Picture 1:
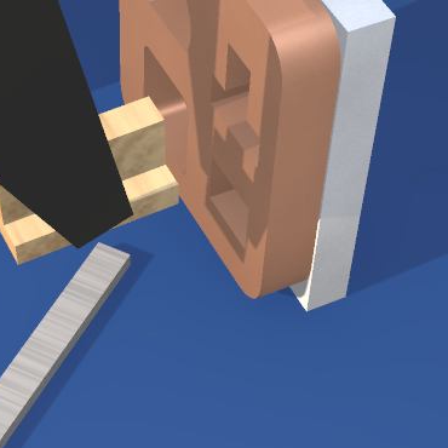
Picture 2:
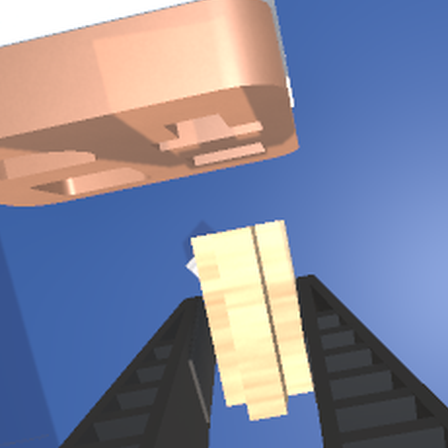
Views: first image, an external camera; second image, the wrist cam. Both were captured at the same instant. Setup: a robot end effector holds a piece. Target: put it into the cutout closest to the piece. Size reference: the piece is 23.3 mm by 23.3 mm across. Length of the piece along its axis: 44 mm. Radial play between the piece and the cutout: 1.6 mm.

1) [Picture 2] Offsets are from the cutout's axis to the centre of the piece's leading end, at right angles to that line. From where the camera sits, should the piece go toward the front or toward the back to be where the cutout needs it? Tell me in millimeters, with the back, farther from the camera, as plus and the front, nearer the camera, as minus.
-2.7 mm
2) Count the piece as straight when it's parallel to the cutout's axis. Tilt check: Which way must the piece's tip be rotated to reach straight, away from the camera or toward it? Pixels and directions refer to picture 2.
The tip must be rotated 3° away from the camera.
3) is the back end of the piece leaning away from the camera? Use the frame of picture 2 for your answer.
yes
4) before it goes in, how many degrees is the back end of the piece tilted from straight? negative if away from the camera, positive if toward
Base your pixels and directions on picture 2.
-3°
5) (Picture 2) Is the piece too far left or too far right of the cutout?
right
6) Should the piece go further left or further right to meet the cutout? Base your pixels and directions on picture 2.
left
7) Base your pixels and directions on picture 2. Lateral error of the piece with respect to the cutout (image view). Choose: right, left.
Right
